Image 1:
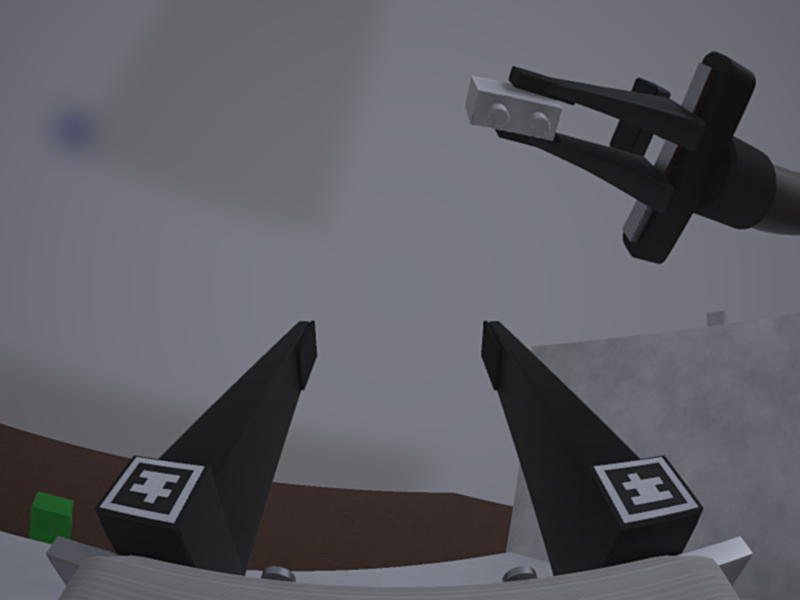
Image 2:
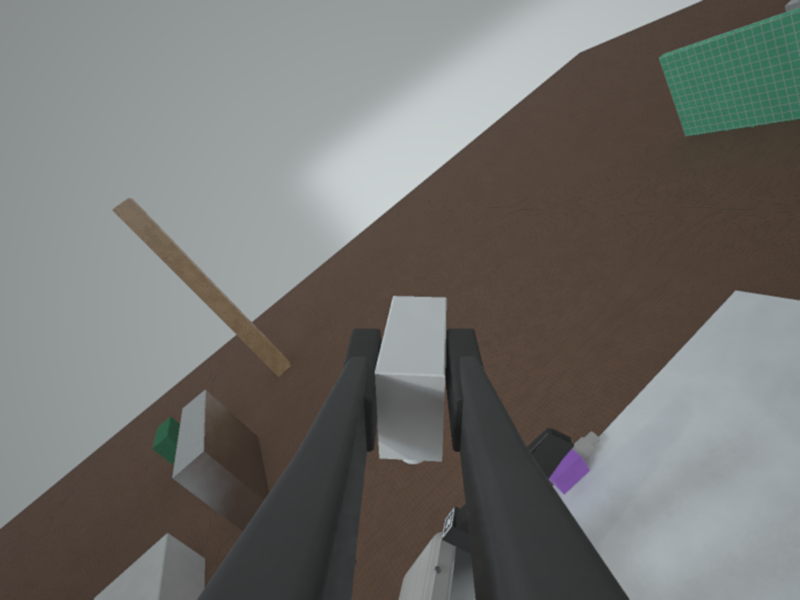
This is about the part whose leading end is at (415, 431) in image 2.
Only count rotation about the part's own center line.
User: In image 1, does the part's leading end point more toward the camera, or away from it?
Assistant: Toward
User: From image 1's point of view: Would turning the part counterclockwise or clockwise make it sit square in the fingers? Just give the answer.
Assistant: Clockwise
